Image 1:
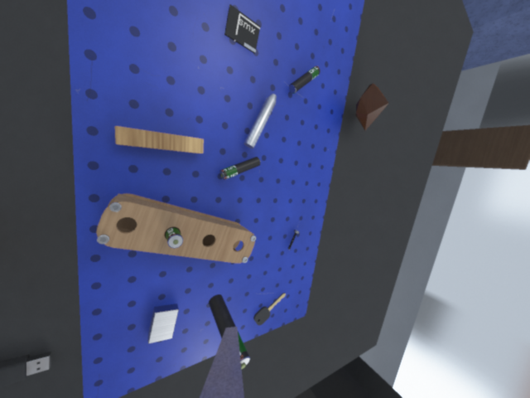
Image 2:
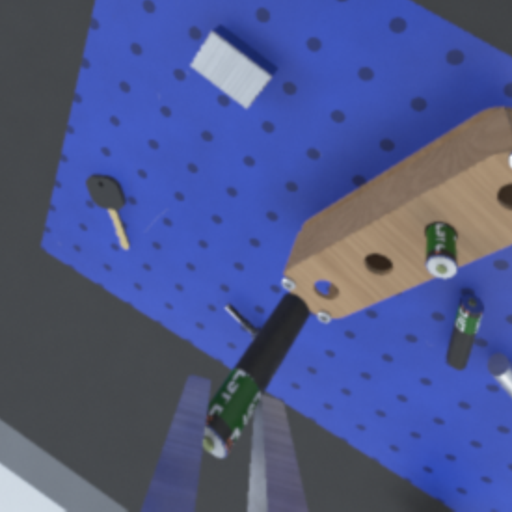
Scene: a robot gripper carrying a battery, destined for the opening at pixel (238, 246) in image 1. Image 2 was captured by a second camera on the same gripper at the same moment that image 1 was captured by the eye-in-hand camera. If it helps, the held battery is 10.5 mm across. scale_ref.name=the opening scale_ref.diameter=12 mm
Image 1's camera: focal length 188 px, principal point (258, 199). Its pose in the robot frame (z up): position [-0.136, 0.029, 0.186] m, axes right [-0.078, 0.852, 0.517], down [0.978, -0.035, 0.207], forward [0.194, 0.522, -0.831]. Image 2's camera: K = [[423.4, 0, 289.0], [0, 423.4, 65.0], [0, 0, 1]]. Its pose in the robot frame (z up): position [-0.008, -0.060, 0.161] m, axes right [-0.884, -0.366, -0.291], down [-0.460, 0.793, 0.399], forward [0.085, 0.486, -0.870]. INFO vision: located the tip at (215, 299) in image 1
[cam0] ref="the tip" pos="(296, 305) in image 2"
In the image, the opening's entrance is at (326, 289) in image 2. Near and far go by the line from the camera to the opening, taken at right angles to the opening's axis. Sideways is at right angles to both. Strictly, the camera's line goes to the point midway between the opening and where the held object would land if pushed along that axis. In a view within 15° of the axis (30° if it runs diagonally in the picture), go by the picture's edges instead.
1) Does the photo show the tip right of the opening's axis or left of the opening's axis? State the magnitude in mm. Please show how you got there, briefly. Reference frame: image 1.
Tip at (215, 299), opening at (238, 246)
Gap along the axis ≈ 39.0 mm
Pushed straight in, it lands at (201, 271)
Its miss has a component of 44.9 px left
Scale that way ≈ 1.12 px/mm
Offset = 44.9 / 1.12 = 40.1 mm
Answer: Left, 40.1 mm

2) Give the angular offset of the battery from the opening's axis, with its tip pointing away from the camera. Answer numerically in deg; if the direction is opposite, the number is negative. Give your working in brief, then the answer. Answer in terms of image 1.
Tip at (215, 299)
30 mm back along its center line: (231, 339)
If it were straight, that would be at (231, 331)
The difference has a component of 7.1 px away from the camera
At about 1.09 px/mm, that's 7.1 / 1.09 = 6.5 mm
Its tail end leans asin(6.5 / 30) = 13° that way, so its tip points towards the camera
Answer: -13

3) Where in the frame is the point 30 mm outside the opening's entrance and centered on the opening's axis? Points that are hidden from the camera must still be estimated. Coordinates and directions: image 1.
(253, 260)

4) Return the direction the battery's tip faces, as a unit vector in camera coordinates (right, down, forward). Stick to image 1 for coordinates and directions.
[-0.51, -0.43, 0.74]

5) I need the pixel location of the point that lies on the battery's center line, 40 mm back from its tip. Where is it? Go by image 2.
(219, 425)

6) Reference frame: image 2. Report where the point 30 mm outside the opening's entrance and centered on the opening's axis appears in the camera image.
(309, 356)

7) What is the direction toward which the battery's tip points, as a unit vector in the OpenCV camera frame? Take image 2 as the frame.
[0.50, -0.30, 0.81]

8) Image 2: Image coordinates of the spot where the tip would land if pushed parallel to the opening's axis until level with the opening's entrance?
(322, 220)
